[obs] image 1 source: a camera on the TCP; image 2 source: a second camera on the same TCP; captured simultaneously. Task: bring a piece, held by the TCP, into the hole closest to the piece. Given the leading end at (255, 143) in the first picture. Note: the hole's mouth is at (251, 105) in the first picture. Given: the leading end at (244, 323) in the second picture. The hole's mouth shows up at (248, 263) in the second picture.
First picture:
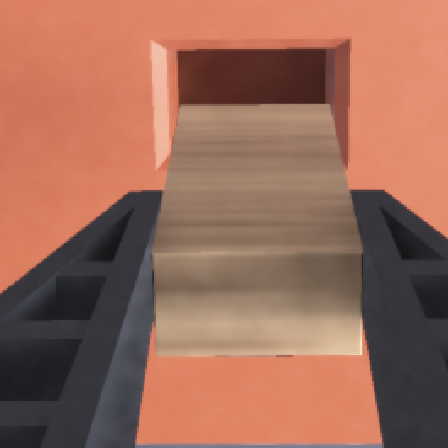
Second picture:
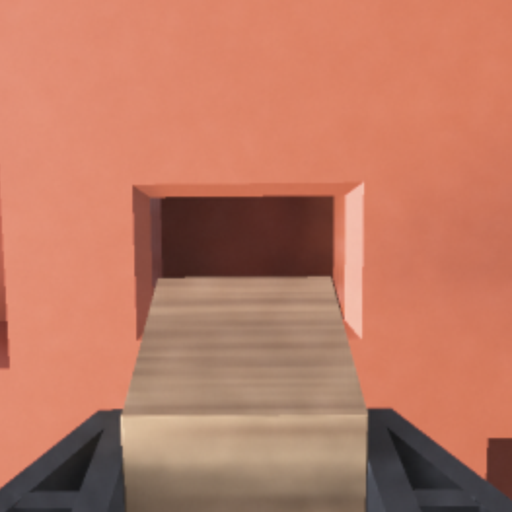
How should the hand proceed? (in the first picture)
It's lined up and straight, so push it straight in.

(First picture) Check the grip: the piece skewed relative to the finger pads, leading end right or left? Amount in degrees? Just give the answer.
0°
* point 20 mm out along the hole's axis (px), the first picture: (251, 157)
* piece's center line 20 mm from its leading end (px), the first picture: (256, 210)
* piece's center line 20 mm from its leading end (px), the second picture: (244, 387)
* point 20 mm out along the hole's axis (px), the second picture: (249, 309)
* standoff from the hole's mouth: 19 mm
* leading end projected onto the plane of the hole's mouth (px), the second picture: (244, 276)
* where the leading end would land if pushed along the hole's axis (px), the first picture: (254, 94)

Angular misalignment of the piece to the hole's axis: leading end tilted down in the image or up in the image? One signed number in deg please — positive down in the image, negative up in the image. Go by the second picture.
0
